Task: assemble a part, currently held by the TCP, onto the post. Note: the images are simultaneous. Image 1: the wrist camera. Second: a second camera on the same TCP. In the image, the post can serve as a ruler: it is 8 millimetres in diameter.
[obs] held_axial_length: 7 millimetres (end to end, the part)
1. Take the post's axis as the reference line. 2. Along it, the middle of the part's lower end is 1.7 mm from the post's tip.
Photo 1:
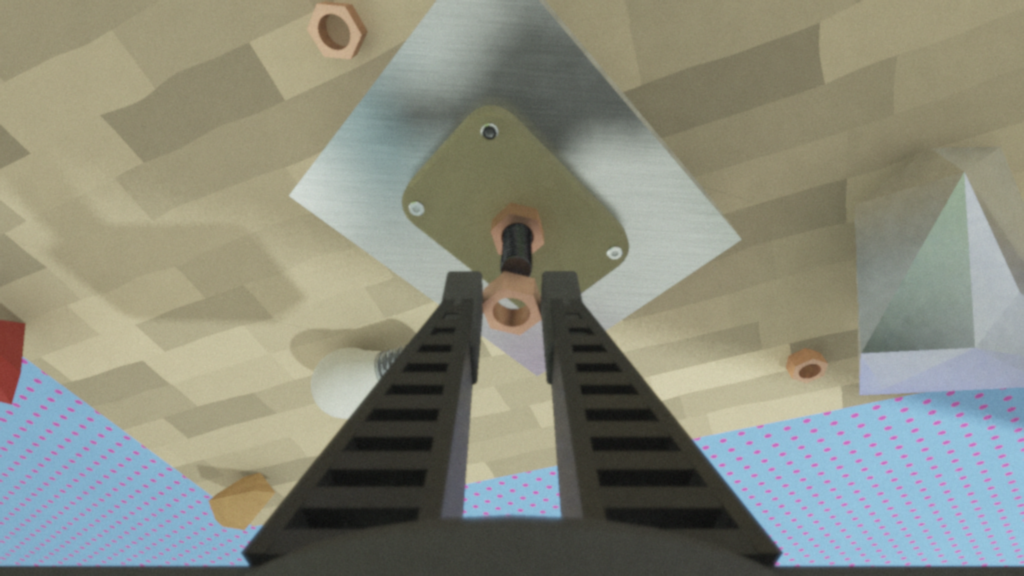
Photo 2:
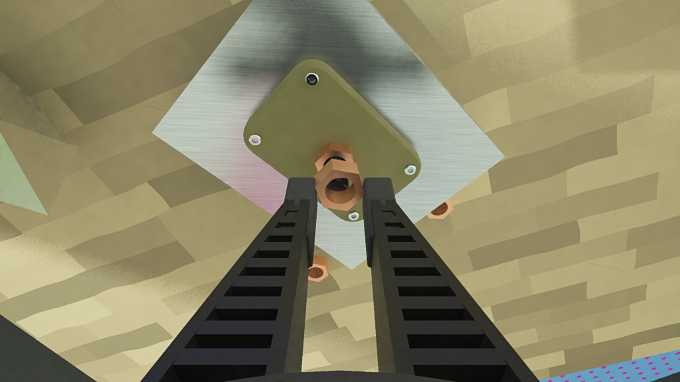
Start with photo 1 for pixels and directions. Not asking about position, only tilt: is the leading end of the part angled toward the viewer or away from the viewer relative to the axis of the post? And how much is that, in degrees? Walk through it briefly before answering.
Leading end at (513, 294)
10 mm back along its center line: (510, 321)
If it were straight, that would be at (512, 321)
The difference has a component of 1.0 px away from the viewer
At about 3.36 px/mm, that's 1.0 / 3.36 = 0.3 mm
Its rear end leans asin(0.3 / 10) = 2° that way, so its leading end points toward the viewer
Answer: Toward, 2 degrees
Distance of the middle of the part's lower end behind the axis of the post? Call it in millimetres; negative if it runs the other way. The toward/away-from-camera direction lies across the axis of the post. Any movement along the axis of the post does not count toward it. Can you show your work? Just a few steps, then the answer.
Photo 1: leading end at (513, 294), post at (516, 270)
Photo 2: leading end at (338, 178), post at (336, 192)
Let g be the gap along the axis, d the offset away from photo 1's camera, and s the offset to the right in photo 1
s ≈ -0.4 mm
In photo 1 it looks 6.1 mm out along the axis: 0.56 g + 0.83 d = 6.1
In photo 2 it looks -4.2 mm out along the axis: 0.56 g - 0.82 d - 0.05 s = -4.2
Solving: g = 1.6 mm, d = 6.3 mm
Answer: +6.3
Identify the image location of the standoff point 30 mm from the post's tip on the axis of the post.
(512, 358)
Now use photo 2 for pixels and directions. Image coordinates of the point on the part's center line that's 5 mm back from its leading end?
(340, 187)
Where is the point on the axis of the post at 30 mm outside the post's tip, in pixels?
(339, 261)
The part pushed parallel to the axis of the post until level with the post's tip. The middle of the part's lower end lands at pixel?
(338, 176)
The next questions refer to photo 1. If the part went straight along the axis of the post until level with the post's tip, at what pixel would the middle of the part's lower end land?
(513, 290)
